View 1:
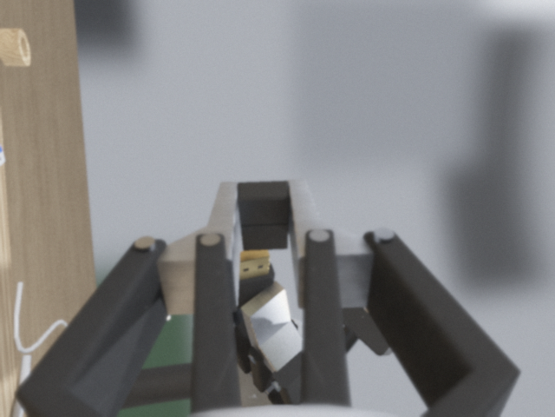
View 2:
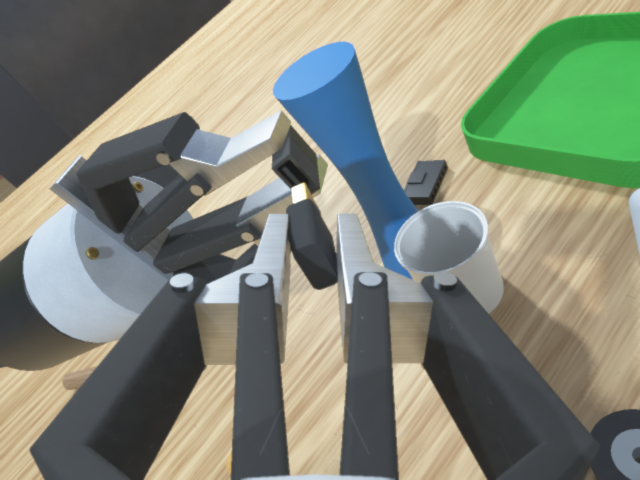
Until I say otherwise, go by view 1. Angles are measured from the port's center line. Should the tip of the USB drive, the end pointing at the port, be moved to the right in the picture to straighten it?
No

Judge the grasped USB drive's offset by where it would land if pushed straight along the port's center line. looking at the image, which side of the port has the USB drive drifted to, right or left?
left
